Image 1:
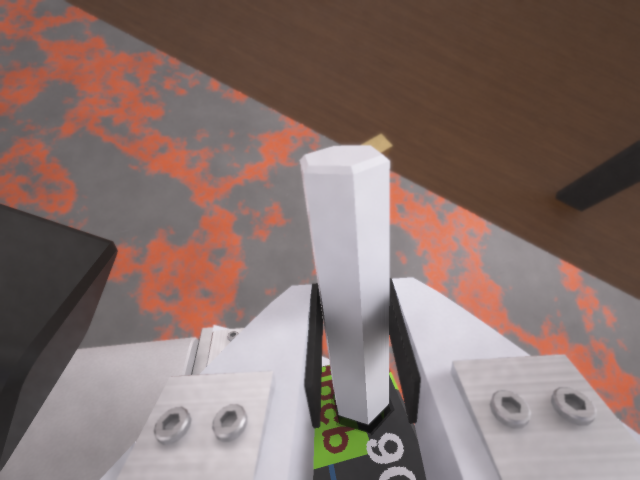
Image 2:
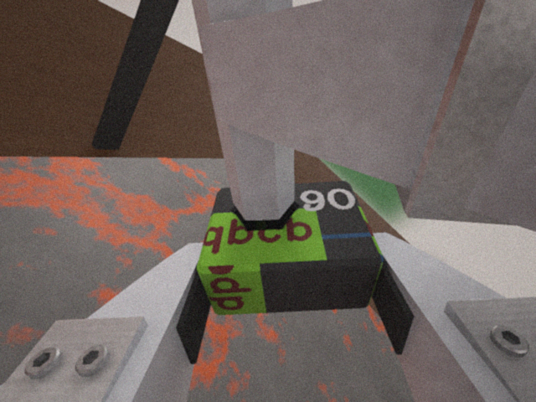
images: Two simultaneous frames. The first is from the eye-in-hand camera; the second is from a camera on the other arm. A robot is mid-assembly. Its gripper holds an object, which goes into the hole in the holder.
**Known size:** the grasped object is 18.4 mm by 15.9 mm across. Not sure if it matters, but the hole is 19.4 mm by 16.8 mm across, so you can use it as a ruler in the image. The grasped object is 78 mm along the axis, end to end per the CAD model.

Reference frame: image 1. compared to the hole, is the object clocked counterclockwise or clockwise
clockwise

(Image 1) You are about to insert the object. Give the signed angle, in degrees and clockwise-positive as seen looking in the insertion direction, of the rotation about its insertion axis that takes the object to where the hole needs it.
-2.1°

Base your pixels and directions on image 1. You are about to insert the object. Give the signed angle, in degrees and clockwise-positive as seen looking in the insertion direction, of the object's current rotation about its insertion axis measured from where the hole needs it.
+2.1°
